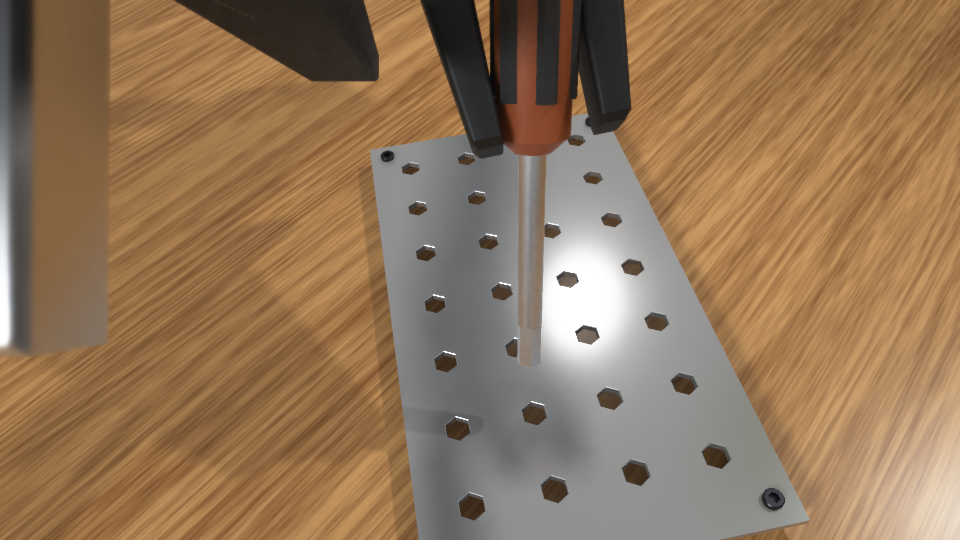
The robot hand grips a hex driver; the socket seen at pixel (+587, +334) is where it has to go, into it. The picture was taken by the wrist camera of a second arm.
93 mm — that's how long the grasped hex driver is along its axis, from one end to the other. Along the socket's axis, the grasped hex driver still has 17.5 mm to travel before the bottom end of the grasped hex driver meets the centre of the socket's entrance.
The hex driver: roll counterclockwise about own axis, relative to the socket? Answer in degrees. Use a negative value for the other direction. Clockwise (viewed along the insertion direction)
-1.6
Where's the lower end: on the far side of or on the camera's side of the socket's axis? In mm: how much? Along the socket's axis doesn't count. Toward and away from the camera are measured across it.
Camera's side, 20.7 mm
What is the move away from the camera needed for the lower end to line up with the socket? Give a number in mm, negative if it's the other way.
20.7
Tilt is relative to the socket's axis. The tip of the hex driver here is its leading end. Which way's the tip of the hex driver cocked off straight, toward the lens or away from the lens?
Toward
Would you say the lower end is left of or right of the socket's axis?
Left
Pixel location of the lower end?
(528, 362)
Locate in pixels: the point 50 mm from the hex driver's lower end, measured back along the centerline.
(532, 137)
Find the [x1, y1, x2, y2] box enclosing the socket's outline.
[575, 325, 598, 343]
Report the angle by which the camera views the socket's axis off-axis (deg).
35.5°
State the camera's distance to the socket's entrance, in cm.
17.9 cm
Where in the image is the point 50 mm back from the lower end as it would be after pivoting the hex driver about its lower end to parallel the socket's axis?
(525, 194)
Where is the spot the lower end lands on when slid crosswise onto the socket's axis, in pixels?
(591, 291)
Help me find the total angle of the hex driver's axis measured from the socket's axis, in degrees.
23.7°
